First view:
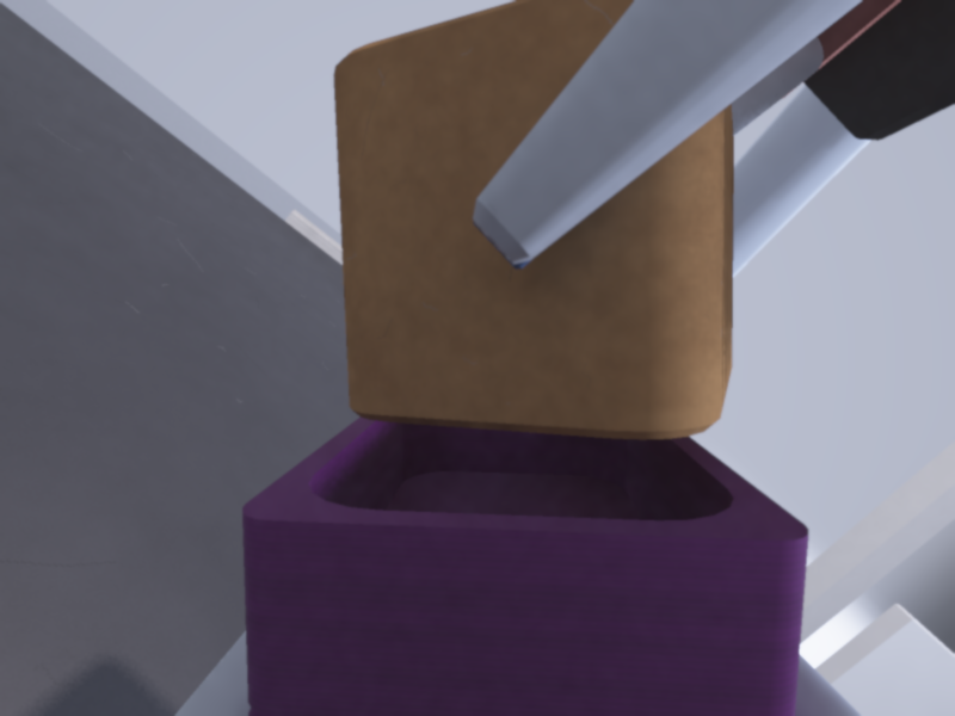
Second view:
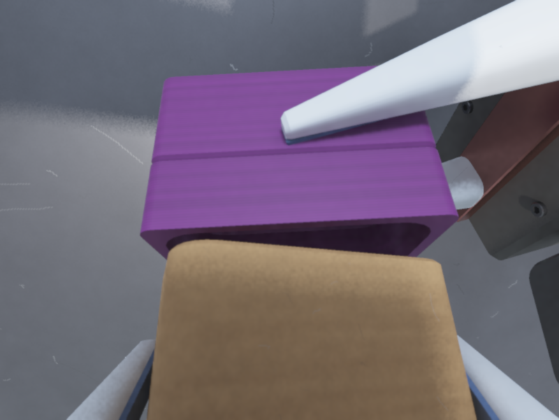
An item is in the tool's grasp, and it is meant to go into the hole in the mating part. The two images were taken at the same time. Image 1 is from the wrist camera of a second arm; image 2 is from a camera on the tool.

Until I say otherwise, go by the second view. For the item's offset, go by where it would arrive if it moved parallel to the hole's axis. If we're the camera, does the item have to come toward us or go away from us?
away from us

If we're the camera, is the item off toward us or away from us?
toward us

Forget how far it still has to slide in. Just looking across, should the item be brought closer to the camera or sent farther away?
farther away

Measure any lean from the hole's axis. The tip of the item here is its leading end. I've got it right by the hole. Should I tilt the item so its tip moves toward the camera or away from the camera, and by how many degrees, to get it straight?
Tip away from the camera, 2°

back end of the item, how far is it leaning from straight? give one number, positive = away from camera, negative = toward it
+2°

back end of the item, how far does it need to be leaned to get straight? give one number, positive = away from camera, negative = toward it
-2°
